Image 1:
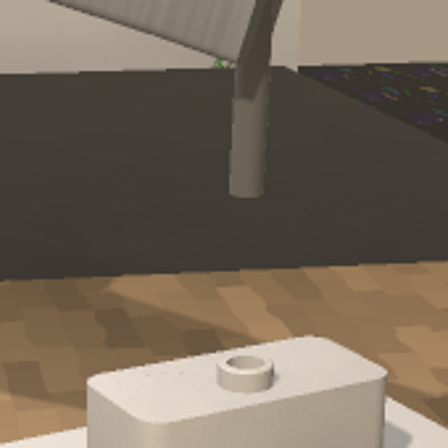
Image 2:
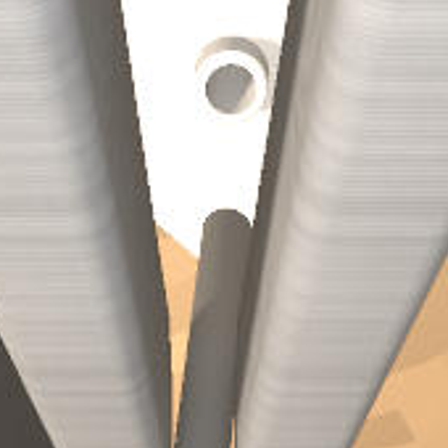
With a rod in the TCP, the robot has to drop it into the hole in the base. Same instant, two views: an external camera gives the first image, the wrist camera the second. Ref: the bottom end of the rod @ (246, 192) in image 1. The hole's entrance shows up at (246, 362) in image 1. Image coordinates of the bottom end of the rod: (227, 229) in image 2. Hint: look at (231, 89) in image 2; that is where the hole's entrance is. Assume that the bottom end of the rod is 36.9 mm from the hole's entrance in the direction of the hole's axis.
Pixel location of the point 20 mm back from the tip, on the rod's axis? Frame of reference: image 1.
(251, 97)
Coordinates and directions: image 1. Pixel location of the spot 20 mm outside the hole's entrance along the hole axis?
(248, 271)
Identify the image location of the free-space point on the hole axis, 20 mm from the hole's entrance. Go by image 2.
(228, 165)
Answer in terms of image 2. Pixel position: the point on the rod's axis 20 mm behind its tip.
(215, 330)
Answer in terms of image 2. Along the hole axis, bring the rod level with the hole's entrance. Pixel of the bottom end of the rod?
(232, 82)
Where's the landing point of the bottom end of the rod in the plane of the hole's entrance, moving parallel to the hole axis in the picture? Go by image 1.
(240, 361)
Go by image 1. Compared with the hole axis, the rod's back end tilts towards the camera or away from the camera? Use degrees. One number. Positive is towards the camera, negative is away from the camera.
3
